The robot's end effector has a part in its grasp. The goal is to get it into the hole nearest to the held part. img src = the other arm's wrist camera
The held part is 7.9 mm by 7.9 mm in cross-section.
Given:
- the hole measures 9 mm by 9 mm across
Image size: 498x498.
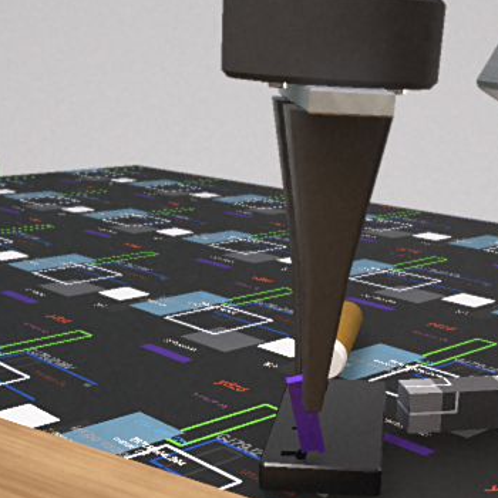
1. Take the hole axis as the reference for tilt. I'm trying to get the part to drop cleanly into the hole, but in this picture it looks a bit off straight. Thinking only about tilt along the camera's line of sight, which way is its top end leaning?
Toward the camera
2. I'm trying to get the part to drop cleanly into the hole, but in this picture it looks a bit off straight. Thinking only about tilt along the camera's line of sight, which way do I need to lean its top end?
Away from the camera
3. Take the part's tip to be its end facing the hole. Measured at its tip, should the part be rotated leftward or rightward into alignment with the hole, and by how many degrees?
Leftward, 10°
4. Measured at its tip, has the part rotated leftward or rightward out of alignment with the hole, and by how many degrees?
Rightward, 10°
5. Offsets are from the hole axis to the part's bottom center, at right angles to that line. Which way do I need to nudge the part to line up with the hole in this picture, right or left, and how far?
Left, 6.5 mm
